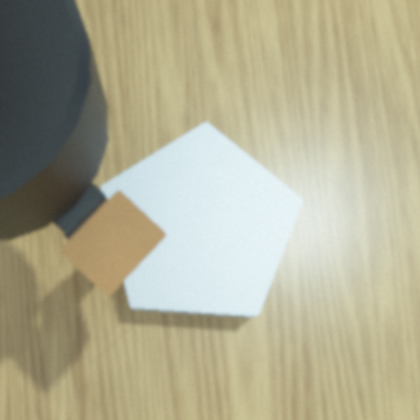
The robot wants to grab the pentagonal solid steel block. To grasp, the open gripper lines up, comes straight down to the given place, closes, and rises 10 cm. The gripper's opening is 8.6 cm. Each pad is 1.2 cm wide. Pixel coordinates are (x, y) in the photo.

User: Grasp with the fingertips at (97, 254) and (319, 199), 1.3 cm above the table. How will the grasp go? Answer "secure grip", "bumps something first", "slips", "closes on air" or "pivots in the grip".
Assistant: secure grip
